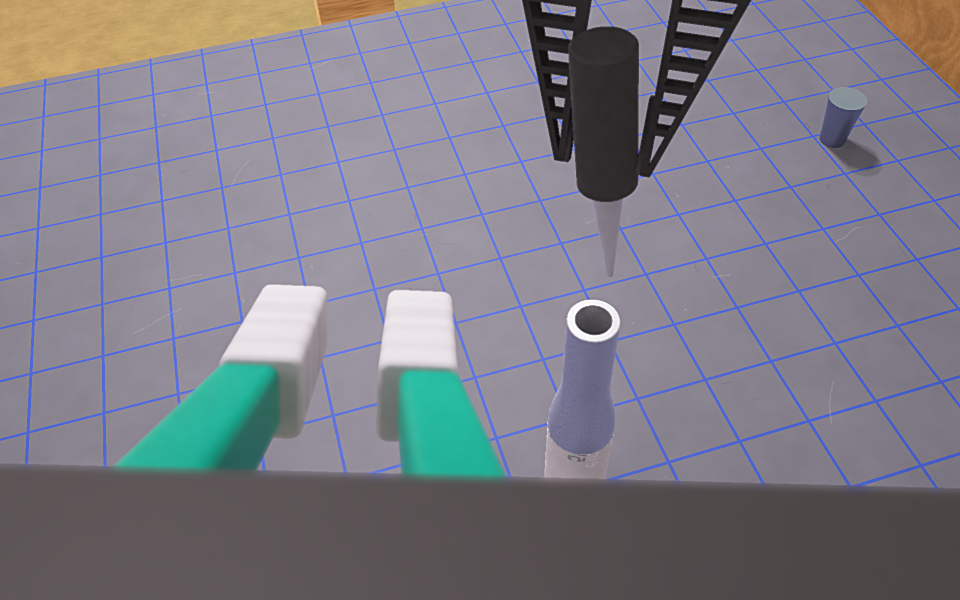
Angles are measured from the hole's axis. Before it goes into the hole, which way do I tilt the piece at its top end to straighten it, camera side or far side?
Camera side
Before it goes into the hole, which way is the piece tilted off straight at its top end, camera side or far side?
Far side
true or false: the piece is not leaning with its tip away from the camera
true
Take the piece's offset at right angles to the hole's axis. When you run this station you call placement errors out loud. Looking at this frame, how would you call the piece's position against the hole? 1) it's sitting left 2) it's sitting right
2
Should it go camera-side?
No.
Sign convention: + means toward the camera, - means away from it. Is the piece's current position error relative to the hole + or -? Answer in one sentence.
The error is +.
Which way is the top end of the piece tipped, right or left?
It's tipped left.
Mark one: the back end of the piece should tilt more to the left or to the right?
right
